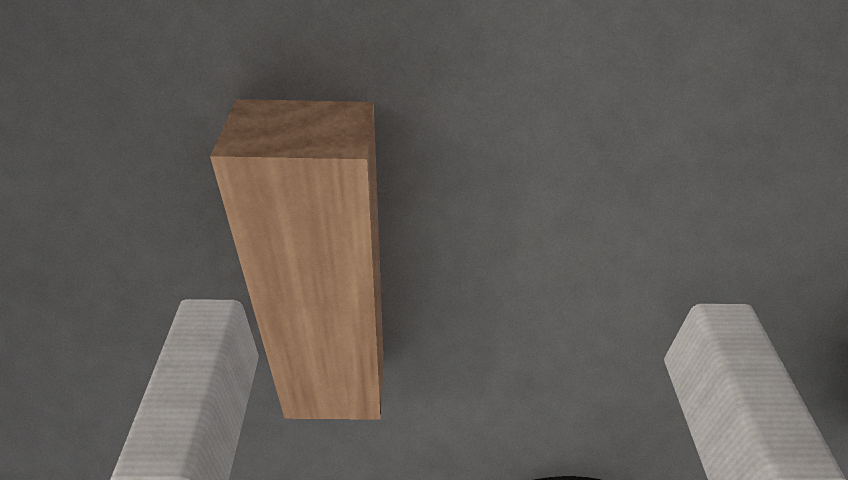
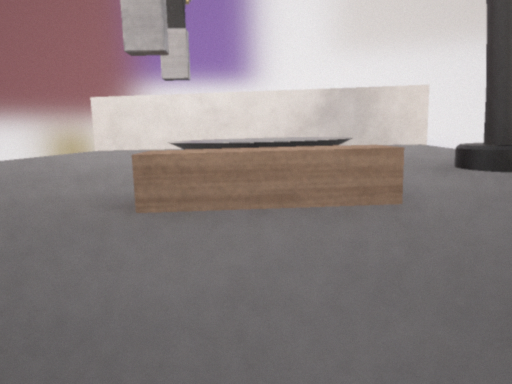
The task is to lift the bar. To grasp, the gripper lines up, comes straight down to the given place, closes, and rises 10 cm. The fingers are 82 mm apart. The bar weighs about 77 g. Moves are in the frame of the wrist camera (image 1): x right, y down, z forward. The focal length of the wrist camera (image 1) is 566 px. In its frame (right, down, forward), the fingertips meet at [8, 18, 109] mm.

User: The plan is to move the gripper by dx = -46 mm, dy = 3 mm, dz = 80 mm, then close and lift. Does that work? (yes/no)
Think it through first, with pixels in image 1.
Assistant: Open fingertips: [187, 300] and [433, 302]
Their height above the table: 17 mm
Way in: clear.
The fingers overlap it by 10 mm from their tips.
Width at the pads: 37 mm
Once gripped, the pads press on it head-on.
Weight: about 77 g
Center of mass: [321, 288], 2 mm horizontally from the middle of where it's gripped
The pads can hold that.
Answer: yes

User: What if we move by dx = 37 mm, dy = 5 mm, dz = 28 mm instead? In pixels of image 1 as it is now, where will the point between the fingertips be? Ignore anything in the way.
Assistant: [608, 334]

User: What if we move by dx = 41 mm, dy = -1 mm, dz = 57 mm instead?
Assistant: [590, 296]

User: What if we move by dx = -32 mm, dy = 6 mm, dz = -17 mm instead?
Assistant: [276, 387]

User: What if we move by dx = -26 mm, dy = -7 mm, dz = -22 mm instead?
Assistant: [307, 306]

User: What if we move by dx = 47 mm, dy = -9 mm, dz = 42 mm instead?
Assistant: [631, 271]

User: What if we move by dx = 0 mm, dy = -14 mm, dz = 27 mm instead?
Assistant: [456, 255]
